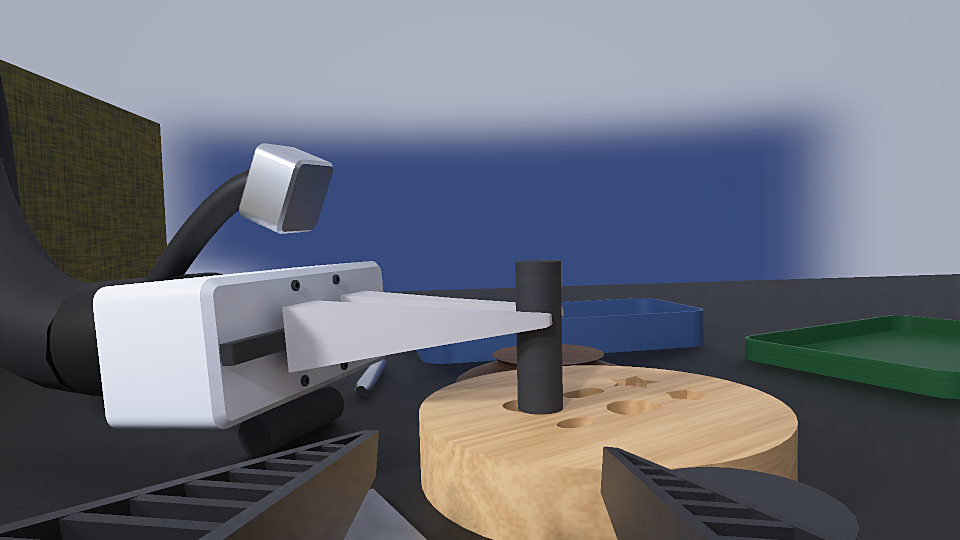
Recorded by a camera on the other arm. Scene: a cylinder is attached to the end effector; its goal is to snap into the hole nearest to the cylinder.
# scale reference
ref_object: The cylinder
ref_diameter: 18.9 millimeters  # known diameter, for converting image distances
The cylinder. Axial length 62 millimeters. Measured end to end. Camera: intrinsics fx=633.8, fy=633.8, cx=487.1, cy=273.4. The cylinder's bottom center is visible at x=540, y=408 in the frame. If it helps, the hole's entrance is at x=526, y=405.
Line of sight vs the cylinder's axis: 74°
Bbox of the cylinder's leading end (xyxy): [517, 402, 563, 414]
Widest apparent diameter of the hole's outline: 47 px
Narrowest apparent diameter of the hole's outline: 13 px
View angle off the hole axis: 75°
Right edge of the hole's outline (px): x=550, y=405
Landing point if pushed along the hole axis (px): x=540, y=408
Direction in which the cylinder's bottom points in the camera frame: [0.02, 1.00, 0.06]
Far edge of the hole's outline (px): x=526, y=399
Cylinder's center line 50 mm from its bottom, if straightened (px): x=538, y=289
